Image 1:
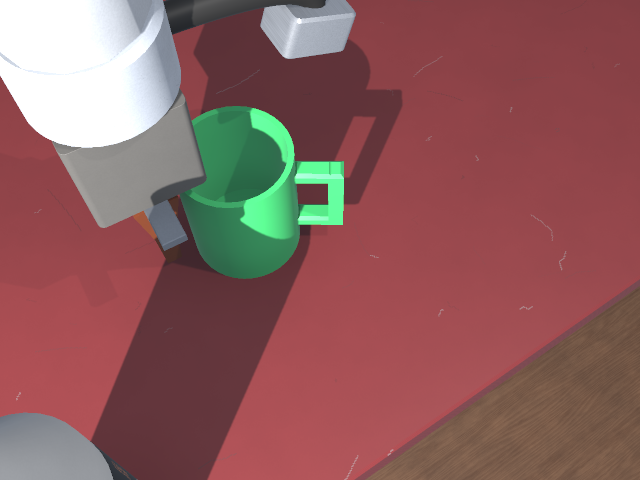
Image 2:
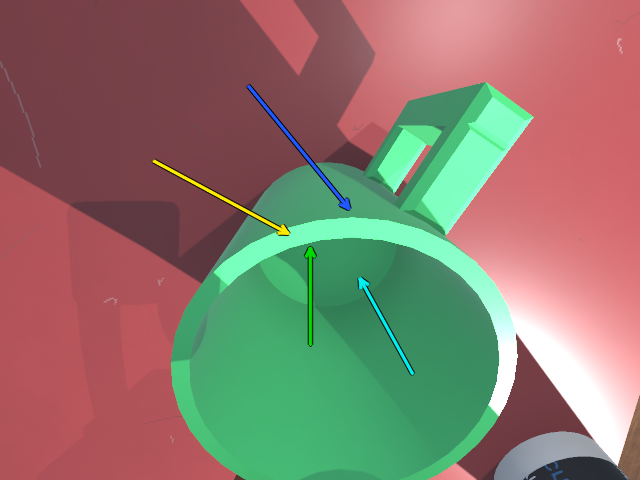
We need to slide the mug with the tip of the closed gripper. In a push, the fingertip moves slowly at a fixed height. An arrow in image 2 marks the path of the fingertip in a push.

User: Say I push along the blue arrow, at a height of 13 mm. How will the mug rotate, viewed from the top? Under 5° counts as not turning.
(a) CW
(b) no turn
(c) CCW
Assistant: a
